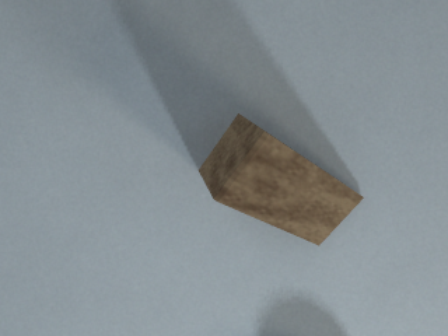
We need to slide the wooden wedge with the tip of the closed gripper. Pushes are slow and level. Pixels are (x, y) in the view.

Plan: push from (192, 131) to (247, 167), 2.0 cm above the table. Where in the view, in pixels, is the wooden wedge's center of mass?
(272, 180)

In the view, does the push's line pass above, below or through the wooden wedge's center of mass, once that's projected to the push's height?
Through it

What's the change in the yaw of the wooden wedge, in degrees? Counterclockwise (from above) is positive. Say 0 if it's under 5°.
0
